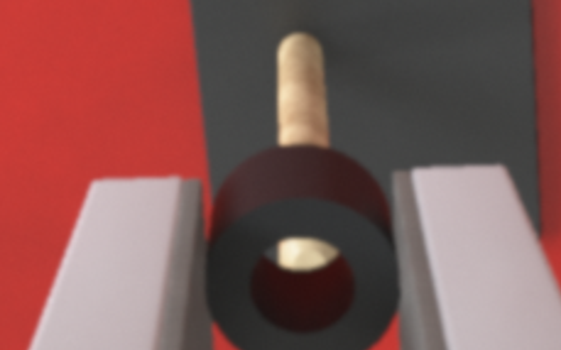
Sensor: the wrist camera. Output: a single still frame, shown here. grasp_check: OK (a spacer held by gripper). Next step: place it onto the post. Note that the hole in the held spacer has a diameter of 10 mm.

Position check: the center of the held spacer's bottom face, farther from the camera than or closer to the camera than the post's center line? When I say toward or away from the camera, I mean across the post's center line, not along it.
Closer

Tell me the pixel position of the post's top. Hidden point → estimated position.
x=309, y=264

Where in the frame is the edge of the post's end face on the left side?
x=292, y=265

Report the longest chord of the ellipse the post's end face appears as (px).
33 px

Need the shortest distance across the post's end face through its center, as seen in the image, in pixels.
29 px

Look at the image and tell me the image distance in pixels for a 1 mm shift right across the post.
8.9

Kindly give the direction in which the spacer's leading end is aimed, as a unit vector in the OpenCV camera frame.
[0.04, -0.25, 0.97]

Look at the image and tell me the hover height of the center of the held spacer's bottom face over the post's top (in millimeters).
11.4 mm

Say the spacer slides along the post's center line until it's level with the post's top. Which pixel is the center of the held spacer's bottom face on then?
x=298, y=171

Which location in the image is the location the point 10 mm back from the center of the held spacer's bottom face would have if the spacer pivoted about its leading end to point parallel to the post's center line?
x=302, y=279
